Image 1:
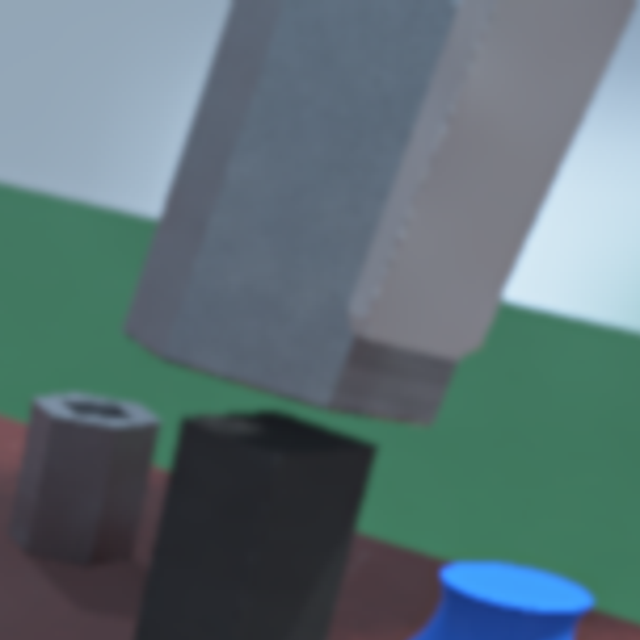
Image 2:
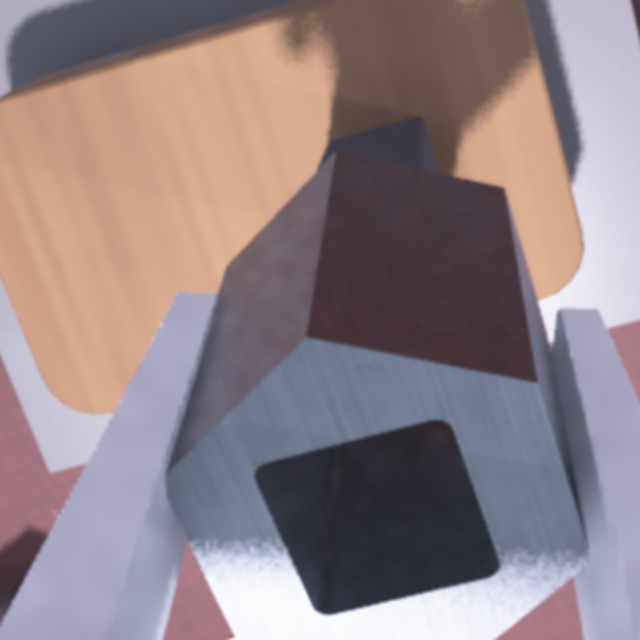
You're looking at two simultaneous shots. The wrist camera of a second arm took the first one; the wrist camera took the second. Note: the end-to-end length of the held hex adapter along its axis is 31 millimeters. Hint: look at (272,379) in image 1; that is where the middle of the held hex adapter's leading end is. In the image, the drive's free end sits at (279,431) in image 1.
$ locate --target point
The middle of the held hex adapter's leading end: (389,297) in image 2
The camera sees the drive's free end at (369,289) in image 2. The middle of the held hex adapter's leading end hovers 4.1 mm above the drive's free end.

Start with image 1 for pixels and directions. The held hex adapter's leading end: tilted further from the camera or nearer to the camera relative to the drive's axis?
nearer

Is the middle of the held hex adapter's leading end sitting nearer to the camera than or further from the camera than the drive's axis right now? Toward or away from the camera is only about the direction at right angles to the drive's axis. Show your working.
Image 1: leading end at (272,379), drive at (279,431)
Image 2: leading end at (389,297), drive at (369,289)
Let g be the gap along the axis, d the offset away from image 1's camera, and s the offset to the right in image 1
s ≈ -1.6 mm
In image 1 it looks 4.3 mm out along the axis: 0.98 g + 0.21 d = 4.3
In image 2 it looks 1.8 mm across the axis (right is positive): 0.92 d - 0.38 s = 1.8
Solving: g = 4.1 mm, d = 1.3 mm
So: further

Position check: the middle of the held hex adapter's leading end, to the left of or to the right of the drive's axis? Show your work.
Leading end at (272,379), drive at (279,431)
Gap along the axis ≈ 4.1 mm
Pushed straight on, it lands at (261,425)
Its miss has a component of 18.5 px to the left
Scale that way ≈ 11.58 px/mm
Offset = 18.5 / 11.58 = 1.6 mm
So: left

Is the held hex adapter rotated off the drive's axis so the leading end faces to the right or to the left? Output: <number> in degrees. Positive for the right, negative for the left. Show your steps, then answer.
Leading end at (272,379)
30 mm back along its center line: (405,17)
If it were straight, that would be at (360,8)
The difference has a component of 46.0 px to the right
At about 12.66 px/mm, that's 46.0 / 12.66 = 3.6 mm
Its rear end leans asin(3.6 / 30) = 7° that way, so its leading end points to the left
So: -7

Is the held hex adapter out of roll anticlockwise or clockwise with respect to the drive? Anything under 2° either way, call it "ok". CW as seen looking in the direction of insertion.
ok
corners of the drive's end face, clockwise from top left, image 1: (176,416), (277,409), (383,446), (280,455)
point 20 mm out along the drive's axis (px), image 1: (336,195)
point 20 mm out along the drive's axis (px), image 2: (354,373)
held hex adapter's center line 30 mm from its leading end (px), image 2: (380,511)
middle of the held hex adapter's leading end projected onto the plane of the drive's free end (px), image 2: (390,282)

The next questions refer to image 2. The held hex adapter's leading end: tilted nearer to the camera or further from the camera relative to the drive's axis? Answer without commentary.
nearer
